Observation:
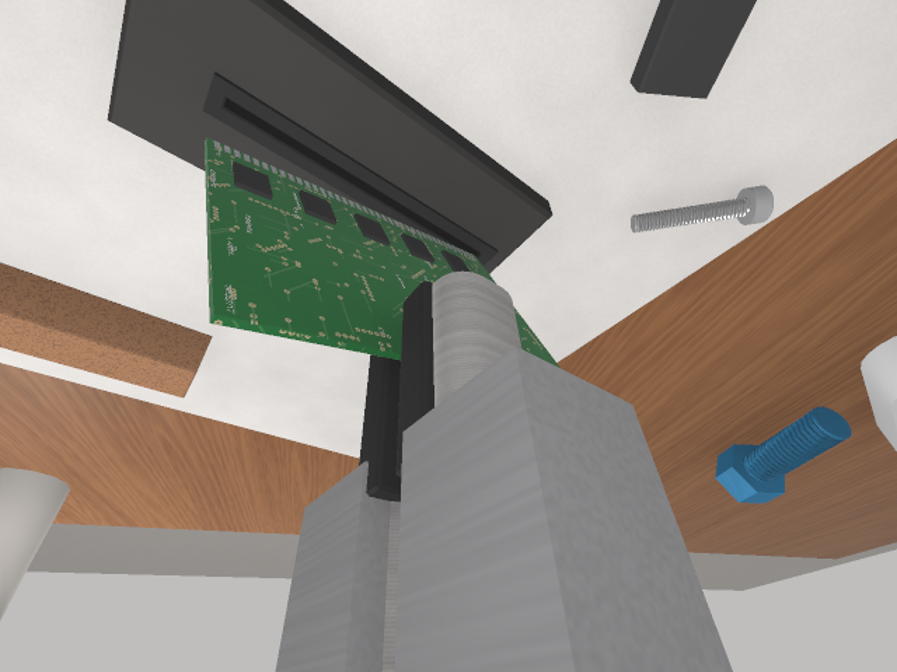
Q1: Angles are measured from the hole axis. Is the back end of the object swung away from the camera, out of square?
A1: No
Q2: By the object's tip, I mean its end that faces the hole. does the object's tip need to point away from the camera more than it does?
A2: no
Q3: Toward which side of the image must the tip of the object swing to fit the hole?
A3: Right
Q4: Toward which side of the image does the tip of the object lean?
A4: Left
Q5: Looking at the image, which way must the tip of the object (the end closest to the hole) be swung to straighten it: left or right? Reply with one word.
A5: right
